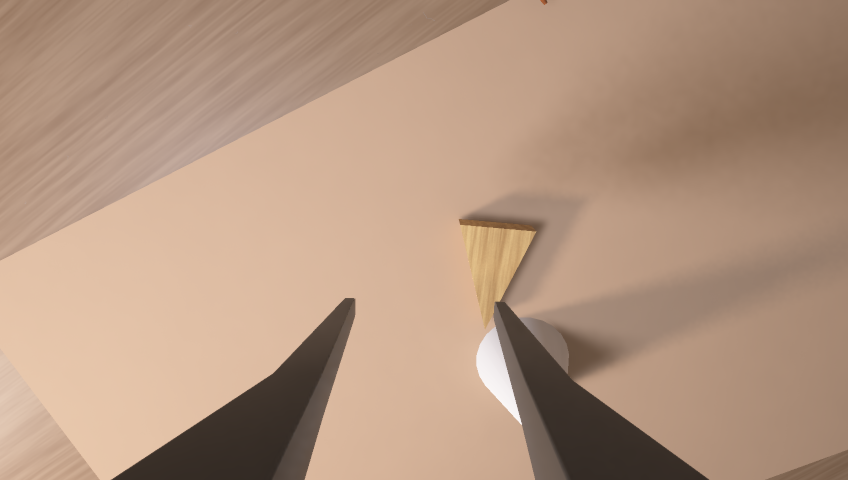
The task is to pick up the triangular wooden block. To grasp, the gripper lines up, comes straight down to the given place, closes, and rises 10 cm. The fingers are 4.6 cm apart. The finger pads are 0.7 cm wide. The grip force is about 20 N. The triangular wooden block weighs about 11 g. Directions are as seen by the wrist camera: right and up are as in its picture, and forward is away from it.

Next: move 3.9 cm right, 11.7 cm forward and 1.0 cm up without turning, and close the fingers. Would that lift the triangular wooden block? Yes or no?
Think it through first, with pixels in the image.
Open fingertips: (452, 261) and (534, 263)
Their height above the table: 0.8 cm
Way in: clear.
The fingers overlap it by 0.7 cm from their tips.
Width at the pads: 2.8 cm
Once gripped, the pads press on it about 20° from head-on.
Weight: about 11 g
Center of mass: (492, 259), 0.1 cm horizontally from the middle of where it's gripped
The pads can hold that.
Answer: Yes

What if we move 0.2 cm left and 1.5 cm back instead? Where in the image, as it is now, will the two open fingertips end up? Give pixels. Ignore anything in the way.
(342, 312) and (494, 316)

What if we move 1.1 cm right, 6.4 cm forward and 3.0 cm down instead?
(397, 353) and (498, 355)

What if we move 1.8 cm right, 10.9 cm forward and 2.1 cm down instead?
(414, 317) and (499, 319)

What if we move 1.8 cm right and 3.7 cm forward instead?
(411, 294) and (524, 296)

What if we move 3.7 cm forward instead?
(367, 294) and (481, 297)

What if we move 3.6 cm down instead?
(355, 413) and (494, 416)

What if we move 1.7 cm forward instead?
(361, 300) and (487, 303)

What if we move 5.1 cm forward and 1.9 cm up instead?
(371, 247) and (477, 249)
